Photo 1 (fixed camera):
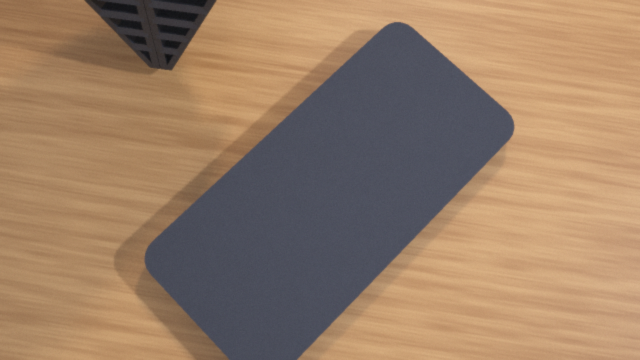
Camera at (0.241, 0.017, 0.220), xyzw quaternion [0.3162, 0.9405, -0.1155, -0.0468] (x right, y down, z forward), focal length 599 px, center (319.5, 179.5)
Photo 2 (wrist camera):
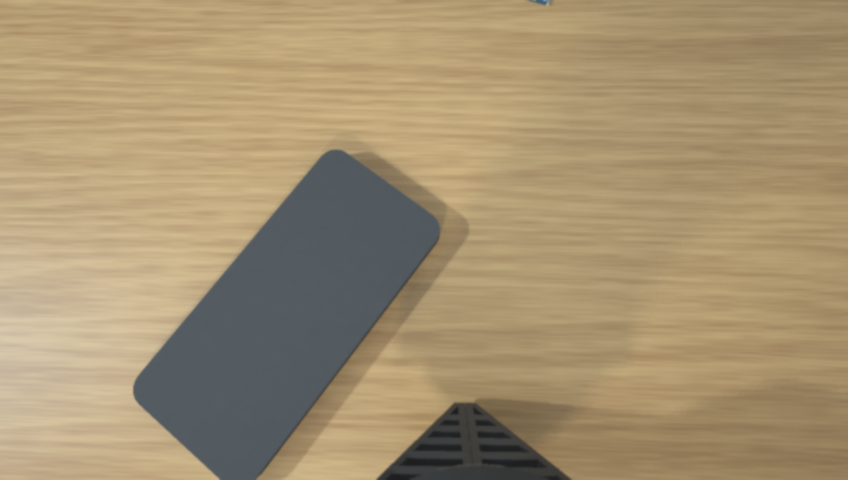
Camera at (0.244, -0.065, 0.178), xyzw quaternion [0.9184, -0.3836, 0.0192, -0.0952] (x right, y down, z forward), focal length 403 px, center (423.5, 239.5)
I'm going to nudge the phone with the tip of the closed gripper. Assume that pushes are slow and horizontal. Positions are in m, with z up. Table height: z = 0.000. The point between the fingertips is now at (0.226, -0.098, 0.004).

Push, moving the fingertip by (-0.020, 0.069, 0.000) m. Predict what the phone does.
It slides along with almost no turn.

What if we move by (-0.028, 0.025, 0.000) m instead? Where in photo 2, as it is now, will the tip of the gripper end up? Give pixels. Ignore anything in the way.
(371, 415)
